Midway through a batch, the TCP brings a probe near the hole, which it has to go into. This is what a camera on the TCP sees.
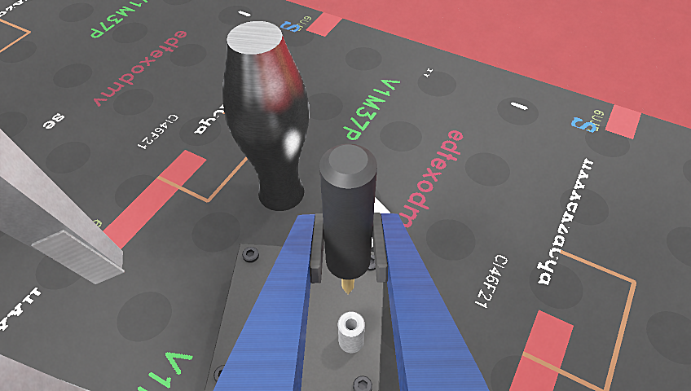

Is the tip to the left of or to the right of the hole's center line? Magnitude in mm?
Left, 0.9 mm

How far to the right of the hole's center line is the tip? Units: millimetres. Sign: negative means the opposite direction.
-0.9

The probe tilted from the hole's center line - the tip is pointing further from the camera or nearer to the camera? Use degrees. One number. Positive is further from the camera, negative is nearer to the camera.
2

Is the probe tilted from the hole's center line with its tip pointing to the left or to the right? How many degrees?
0°

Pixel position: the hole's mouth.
(351, 323)

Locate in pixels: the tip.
(348, 293)

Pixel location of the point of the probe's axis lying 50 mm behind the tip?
(348, 195)

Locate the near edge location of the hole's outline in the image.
(351, 329)

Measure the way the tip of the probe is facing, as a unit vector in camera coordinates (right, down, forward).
[0.00, 0.59, 0.81]

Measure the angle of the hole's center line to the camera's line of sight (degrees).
24°

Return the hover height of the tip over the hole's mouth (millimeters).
18.9 mm

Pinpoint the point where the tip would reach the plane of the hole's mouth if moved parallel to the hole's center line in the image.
(348, 320)

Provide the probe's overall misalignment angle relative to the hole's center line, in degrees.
2°
